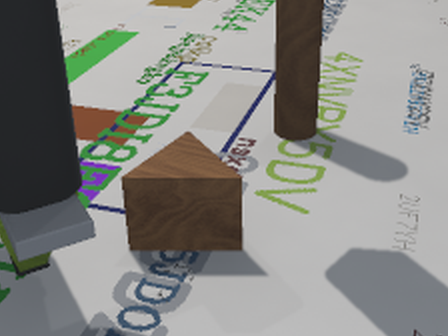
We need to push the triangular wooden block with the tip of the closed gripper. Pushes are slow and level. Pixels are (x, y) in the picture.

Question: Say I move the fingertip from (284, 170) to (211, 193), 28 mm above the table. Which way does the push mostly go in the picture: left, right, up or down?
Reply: left

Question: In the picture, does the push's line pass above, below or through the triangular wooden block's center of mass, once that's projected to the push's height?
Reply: Below it

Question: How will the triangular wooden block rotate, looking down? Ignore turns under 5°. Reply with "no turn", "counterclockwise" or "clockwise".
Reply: clockwise
